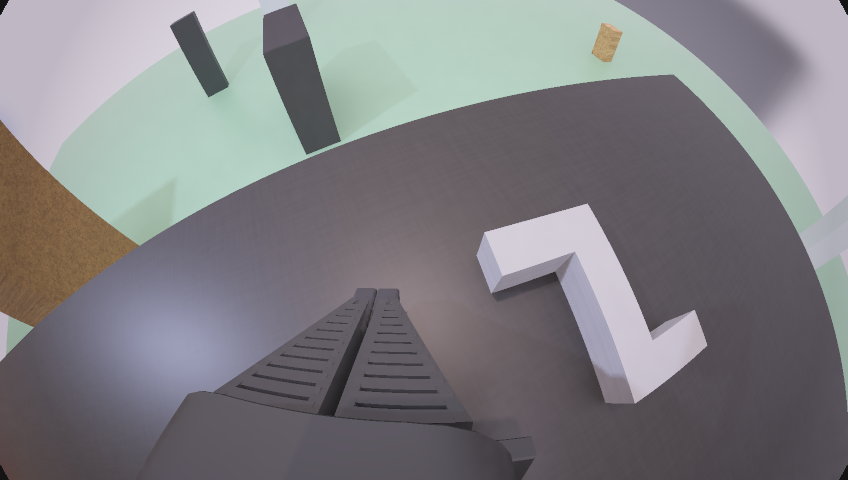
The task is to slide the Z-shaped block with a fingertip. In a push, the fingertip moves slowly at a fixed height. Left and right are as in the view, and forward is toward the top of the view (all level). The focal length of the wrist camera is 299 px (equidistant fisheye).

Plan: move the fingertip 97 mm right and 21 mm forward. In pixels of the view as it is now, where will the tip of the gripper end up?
[585, 256]

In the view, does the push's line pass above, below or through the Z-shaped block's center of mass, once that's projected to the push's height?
Above it

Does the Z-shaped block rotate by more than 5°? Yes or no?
Yes

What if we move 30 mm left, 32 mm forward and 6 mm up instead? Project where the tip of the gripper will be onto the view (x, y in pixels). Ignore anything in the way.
[317, 230]

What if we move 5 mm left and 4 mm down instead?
[370, 307]

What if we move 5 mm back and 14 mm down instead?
[383, 323]

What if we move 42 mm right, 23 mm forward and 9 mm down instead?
[473, 261]
